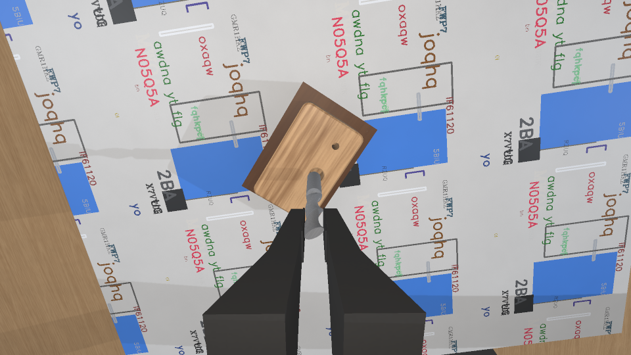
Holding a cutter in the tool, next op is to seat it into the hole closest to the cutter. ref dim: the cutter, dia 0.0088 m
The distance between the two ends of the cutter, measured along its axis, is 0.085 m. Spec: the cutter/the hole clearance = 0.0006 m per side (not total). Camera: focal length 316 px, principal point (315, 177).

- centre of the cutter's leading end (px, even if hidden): (313, 177)
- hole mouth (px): (316, 175)
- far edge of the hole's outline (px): (316, 182)
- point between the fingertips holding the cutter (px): (314, 221)
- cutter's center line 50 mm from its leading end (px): (314, 203)
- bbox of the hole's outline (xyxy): [309, 168, 323, 182]
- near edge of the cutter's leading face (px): (313, 172)
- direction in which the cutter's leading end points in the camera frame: [-0.01, -0.27, 0.96]

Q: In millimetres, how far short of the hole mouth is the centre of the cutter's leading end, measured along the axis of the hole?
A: Can't tell exactly from this far: probably 0 to 19 mm. A closer look would help.
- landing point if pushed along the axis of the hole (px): (313, 174)
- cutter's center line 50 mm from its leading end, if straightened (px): (314, 203)
